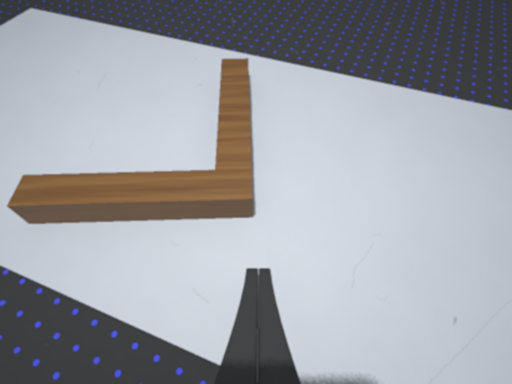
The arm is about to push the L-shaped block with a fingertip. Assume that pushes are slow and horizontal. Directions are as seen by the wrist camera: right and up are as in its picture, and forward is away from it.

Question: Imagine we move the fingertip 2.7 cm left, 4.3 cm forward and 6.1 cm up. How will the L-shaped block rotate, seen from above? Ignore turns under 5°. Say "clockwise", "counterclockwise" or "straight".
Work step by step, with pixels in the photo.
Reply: The push goes from (258, 274) to (214, 159).
In the photo, it goes mostly up.
The center of mass is at (188, 155).
The push's line passes right of the center of mass.
Pushing up, right of the center of mass, turns it counterclockwise.
Answer: counterclockwise
